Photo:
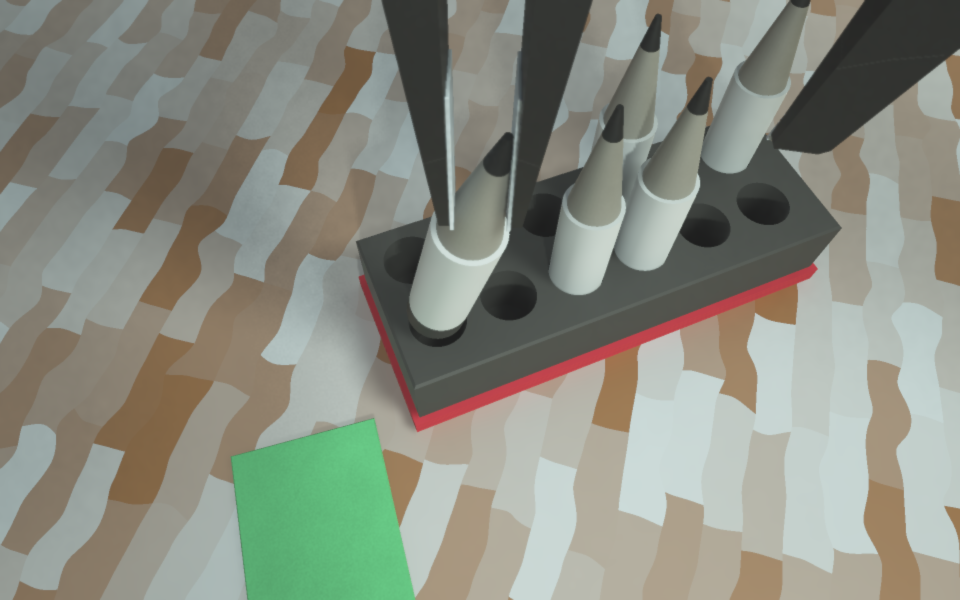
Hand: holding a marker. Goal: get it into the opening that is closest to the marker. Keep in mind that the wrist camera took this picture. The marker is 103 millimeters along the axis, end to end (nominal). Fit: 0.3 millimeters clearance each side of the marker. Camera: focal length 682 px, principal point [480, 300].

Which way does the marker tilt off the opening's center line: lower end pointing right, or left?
left
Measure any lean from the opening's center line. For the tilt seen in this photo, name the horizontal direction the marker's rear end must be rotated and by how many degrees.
Left, 9°
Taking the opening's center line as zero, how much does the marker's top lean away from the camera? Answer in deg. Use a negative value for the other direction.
-11
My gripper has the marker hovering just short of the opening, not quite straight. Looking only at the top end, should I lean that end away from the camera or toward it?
Away from the camera.
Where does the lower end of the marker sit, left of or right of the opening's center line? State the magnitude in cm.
left, 0.03 cm
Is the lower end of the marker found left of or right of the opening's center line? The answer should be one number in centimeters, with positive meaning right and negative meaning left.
-0.03
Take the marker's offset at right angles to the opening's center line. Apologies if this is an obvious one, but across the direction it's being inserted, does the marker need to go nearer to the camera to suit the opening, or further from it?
further
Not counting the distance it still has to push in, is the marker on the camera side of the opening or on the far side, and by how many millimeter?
On the camera side, 0.9 mm.
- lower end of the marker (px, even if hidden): [435, 311]
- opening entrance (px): [437, 320]
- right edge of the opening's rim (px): [466, 317]
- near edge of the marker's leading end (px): [437, 336]
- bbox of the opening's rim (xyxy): [408, 295, 467, 347]
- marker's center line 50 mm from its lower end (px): [461, 249]
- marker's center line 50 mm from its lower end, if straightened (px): [427, 220]
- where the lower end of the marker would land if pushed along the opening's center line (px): [436, 323]
